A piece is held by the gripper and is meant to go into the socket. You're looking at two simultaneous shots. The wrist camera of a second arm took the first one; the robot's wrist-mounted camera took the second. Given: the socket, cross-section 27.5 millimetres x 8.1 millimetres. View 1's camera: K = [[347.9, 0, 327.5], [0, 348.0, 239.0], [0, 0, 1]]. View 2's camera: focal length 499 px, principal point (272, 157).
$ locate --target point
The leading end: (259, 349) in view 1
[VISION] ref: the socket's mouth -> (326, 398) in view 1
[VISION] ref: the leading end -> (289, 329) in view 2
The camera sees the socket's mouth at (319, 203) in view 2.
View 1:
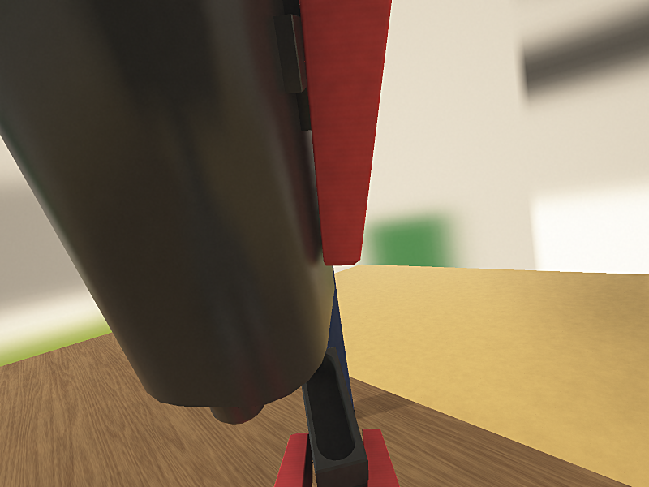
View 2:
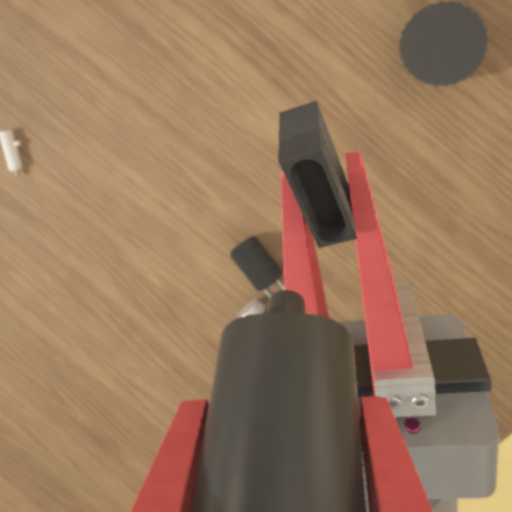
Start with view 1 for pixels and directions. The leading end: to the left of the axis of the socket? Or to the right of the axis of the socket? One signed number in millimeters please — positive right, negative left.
-11.1
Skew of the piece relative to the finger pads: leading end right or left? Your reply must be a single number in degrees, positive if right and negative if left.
2
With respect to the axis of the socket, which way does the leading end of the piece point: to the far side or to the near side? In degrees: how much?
near side, 1°
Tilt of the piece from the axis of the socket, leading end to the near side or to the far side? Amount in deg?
near side, 1°
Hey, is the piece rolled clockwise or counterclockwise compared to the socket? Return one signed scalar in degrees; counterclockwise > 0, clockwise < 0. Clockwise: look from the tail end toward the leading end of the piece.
-17
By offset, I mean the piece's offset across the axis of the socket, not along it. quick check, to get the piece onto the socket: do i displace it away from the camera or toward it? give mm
away from the camera, 8.1 mm
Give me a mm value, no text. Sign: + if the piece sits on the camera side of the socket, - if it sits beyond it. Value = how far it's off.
8.1
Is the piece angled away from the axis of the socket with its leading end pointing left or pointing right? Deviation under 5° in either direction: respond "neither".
neither
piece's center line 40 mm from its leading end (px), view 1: (182, 87)
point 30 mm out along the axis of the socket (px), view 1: (315, 296)
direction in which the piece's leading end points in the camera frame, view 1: [0.11, 0.86, 0.50]
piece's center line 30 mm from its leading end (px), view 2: (282, 487)
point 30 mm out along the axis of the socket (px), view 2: (328, 303)
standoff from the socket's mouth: 27.8 mm
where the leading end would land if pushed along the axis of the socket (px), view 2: (289, 237)
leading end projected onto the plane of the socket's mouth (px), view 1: (282, 445)
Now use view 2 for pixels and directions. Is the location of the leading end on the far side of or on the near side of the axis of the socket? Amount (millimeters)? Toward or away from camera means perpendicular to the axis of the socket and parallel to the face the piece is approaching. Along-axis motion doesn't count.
far side, 11.2 mm
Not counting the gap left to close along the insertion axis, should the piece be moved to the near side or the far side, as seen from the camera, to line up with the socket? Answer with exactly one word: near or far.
near
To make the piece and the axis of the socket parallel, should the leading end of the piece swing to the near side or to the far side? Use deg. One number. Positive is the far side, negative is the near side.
0
